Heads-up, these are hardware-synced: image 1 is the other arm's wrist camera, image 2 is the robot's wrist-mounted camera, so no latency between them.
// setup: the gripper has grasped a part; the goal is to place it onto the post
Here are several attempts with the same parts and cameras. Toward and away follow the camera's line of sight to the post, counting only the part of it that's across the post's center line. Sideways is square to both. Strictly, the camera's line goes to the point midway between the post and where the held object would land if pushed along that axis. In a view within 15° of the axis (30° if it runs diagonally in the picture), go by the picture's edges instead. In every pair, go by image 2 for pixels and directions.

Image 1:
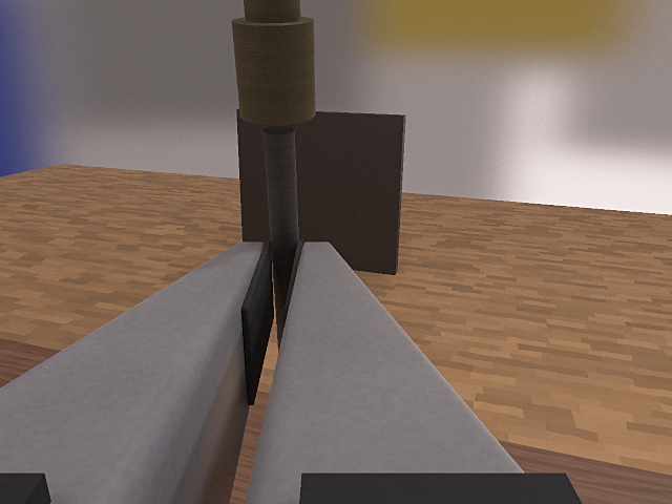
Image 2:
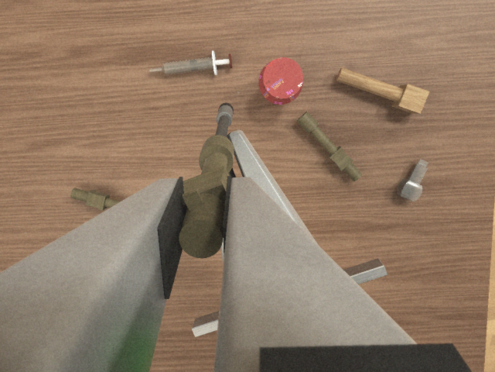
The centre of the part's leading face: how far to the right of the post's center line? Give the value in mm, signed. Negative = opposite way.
0.0
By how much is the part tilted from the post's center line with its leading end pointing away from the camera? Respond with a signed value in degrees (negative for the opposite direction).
0
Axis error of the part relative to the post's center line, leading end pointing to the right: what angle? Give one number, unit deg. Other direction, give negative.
0
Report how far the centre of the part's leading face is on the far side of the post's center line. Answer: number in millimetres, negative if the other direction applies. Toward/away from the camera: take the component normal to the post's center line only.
0.0
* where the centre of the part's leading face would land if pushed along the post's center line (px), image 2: [218, 148]

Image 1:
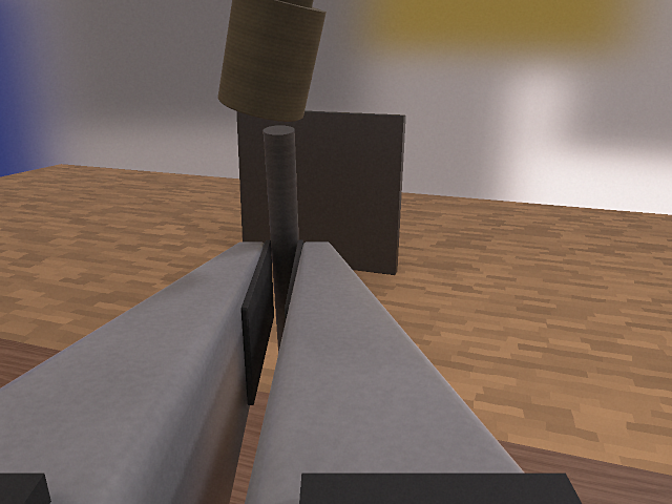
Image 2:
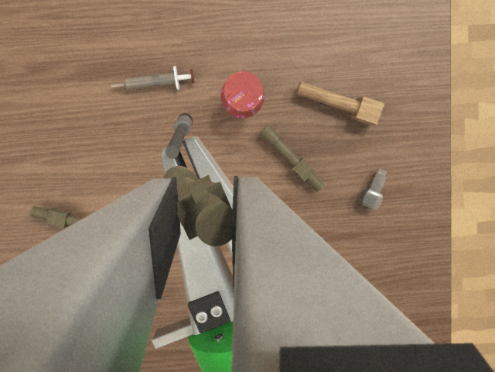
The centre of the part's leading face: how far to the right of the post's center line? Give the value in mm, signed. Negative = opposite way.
6.6
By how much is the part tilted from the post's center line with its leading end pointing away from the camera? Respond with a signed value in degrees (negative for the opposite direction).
12
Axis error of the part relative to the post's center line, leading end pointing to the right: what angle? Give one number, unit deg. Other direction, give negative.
-8
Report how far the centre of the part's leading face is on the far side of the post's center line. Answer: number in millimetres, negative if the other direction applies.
9.6
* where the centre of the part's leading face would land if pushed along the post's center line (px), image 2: [179, 176]

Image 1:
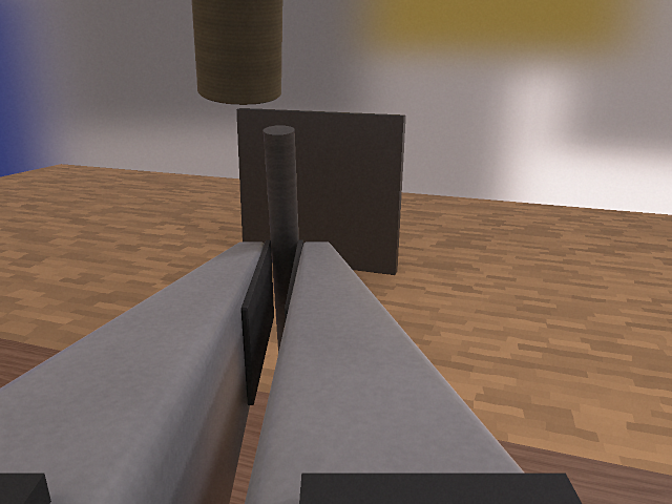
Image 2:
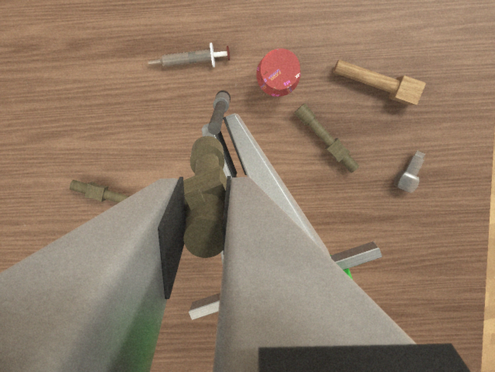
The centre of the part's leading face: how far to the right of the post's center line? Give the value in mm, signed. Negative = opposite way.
-2.6
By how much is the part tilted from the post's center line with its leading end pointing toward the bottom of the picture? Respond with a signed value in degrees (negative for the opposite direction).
0
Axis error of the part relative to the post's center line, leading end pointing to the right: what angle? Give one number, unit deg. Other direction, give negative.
-4
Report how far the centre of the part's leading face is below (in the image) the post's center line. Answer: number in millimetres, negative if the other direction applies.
8.2
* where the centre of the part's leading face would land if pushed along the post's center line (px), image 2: [209, 146]

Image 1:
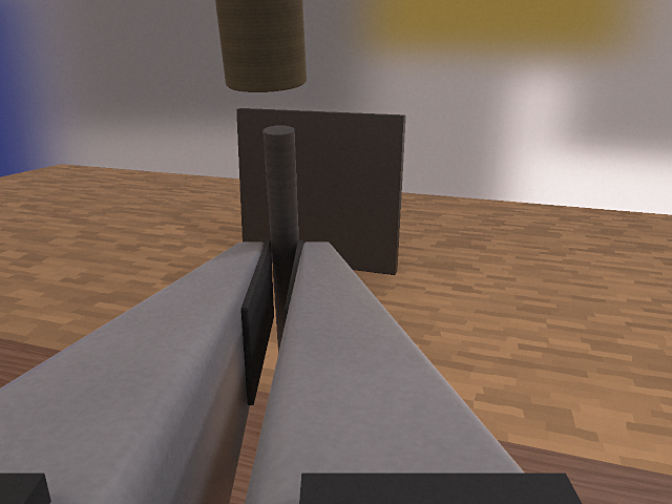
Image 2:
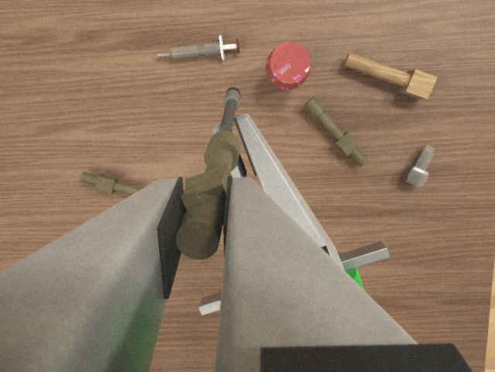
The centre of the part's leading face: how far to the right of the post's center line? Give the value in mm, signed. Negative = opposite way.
0.9
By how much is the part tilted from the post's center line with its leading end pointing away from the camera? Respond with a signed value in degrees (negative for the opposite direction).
0
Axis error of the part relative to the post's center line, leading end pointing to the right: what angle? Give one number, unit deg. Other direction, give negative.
2
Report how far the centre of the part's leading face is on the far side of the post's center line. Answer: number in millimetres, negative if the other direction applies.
3.8
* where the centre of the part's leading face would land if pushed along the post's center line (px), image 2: [225, 139]

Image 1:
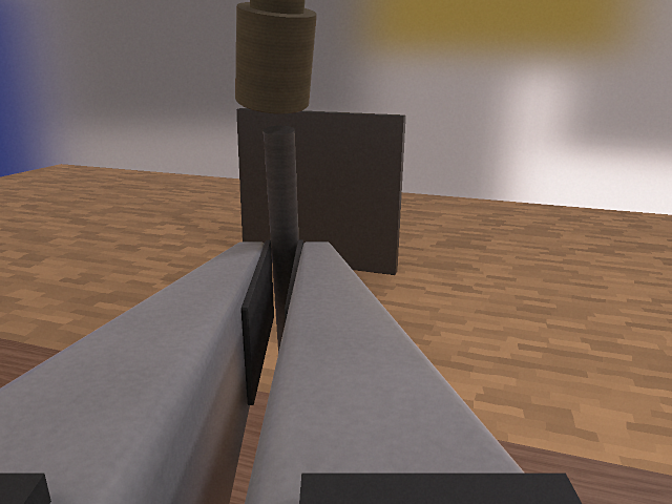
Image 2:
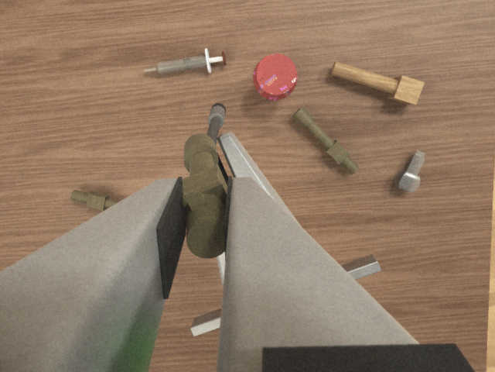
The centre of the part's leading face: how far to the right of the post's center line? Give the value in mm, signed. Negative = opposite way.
-3.7
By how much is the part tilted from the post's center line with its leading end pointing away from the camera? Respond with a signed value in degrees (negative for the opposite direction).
3
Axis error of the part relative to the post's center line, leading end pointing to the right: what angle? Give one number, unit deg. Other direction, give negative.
-6
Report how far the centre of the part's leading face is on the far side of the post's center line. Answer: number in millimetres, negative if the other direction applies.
-2.2
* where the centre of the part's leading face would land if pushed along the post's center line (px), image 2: [200, 146]

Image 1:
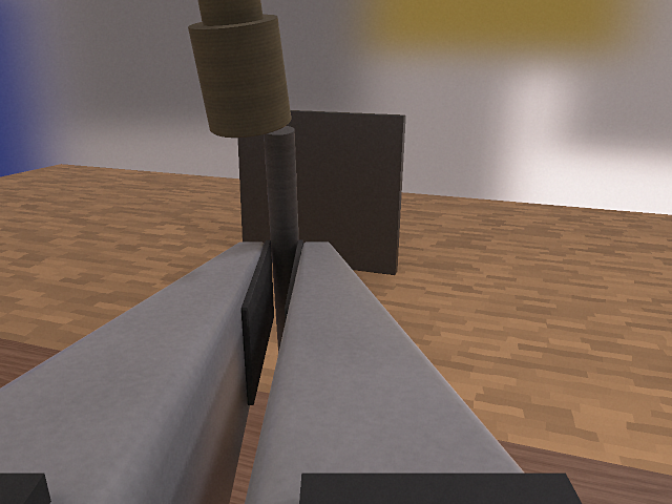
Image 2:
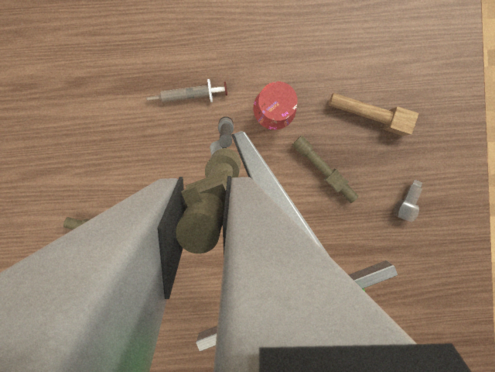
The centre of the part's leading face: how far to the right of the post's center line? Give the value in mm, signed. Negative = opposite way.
-0.3
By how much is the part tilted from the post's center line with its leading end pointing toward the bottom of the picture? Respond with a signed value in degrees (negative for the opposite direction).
-2
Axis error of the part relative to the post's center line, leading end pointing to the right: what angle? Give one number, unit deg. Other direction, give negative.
5
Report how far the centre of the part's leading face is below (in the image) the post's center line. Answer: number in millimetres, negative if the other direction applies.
9.3
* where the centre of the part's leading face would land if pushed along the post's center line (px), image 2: [225, 162]
